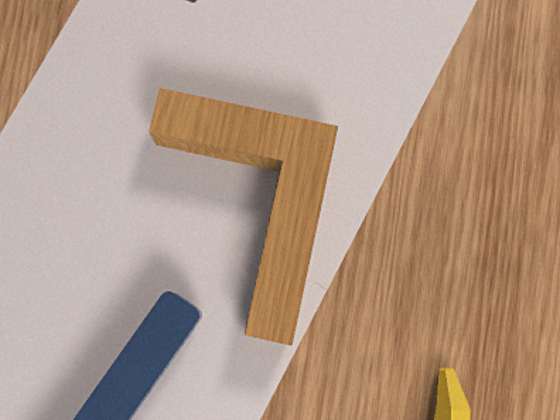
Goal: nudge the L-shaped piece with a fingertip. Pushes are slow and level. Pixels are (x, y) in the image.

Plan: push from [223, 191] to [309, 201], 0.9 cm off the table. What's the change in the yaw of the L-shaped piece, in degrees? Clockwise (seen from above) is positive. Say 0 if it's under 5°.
0
